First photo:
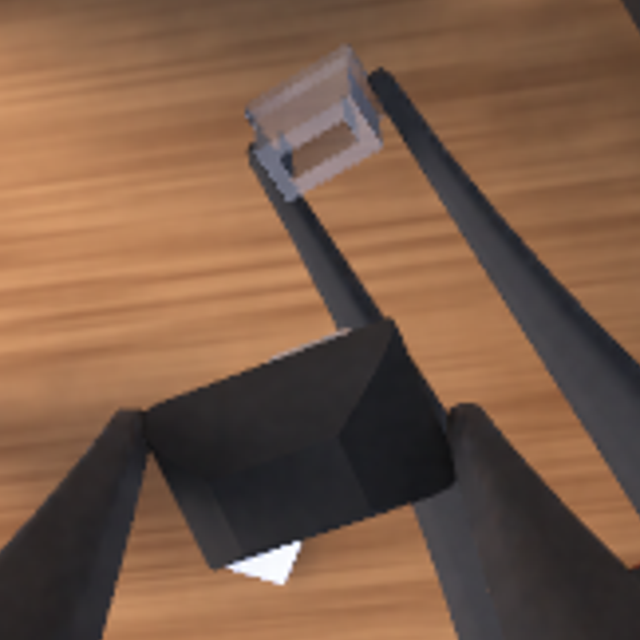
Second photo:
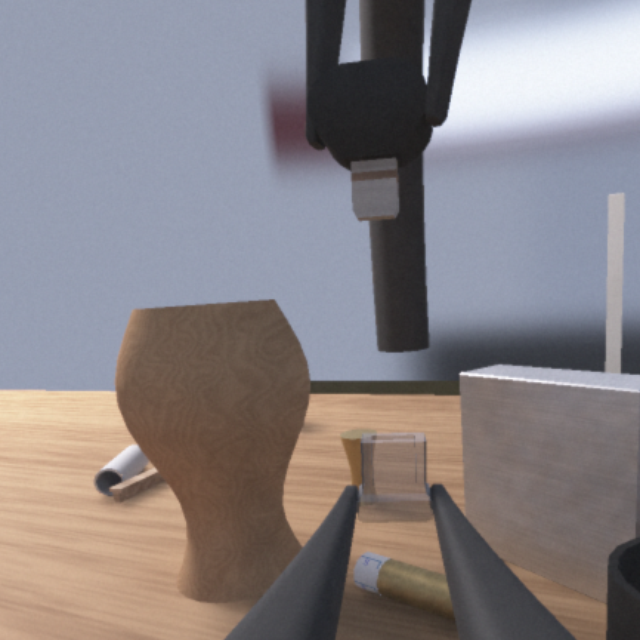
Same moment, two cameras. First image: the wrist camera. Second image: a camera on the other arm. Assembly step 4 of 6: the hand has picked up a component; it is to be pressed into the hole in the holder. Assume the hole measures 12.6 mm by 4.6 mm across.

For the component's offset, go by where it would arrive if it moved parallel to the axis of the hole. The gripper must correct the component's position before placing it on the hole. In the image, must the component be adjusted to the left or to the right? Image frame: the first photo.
To the right
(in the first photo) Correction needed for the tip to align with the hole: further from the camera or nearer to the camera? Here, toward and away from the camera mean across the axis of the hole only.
Nearer
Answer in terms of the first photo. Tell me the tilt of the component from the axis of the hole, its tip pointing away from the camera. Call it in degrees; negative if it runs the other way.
7
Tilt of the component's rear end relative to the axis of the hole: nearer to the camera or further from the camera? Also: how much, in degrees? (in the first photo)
Nearer, 7°
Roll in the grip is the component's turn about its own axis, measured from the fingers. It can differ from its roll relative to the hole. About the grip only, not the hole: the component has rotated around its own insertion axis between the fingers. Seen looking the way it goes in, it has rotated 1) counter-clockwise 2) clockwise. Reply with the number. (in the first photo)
1
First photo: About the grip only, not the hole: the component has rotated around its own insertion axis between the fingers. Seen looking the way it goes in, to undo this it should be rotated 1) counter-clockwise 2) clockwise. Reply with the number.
2
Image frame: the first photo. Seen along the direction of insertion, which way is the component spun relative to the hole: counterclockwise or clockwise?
It's spun clockwise.
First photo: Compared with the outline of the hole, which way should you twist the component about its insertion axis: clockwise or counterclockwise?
Twist it counterclockwise.
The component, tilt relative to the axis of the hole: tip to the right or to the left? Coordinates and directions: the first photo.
Right
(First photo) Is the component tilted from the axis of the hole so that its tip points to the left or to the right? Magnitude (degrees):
Right, 5°
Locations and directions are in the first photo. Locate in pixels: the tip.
(315, 352)
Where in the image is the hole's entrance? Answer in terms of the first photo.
(318, 150)
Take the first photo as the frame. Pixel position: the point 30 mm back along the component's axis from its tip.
(295, 462)
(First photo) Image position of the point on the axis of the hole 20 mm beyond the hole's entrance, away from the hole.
(321, 199)
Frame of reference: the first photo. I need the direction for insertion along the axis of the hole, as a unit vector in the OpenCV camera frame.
[0.02, -0.41, 0.91]
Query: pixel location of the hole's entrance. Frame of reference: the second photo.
(393, 437)
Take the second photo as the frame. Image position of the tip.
(376, 218)
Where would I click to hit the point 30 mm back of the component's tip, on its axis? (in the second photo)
(372, 99)
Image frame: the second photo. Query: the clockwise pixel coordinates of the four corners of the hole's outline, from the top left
(371, 435), (414, 435), (415, 439), (371, 440)
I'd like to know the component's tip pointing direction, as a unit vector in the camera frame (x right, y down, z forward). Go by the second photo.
[0.03, 1.00, 0.06]
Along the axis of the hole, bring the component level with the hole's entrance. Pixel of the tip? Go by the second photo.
(381, 439)
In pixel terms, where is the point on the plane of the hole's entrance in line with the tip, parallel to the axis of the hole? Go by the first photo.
(308, 171)
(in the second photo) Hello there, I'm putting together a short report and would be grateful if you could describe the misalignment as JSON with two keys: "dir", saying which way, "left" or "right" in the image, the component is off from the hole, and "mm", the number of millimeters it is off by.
{"dir": "left", "mm": 3}
